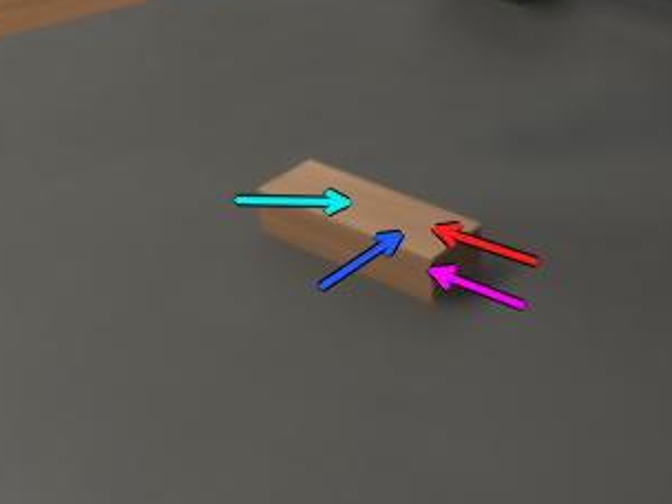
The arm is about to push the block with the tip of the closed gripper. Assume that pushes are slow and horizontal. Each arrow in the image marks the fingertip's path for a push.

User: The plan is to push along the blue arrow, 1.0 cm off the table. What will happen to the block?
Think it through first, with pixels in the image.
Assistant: The push goes from (322, 286) to (398, 235).
In the image, it goes mostly right.
The center of mass is at (367, 227). Projected to the push's height, it's at (367, 222).
The push's line passes below the center of mass.
Pushing right, below the center of mass, turns it counterclockwise.
Answer: It slides, and turns counterclockwise by about 30° (seen from above).
